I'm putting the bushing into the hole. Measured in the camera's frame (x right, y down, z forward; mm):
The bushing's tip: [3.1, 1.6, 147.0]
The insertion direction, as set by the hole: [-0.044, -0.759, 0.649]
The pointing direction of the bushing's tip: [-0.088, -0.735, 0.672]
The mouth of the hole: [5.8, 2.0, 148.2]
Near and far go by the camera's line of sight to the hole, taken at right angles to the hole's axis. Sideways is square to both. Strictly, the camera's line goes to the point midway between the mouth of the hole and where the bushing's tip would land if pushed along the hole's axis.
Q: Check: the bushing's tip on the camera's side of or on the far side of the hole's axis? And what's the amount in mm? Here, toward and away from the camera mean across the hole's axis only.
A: camera's side, 1.4 mm
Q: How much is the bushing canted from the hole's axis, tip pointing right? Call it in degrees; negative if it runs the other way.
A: -2.7
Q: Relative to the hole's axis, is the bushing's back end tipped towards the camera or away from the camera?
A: towards
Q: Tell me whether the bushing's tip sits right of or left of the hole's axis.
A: left
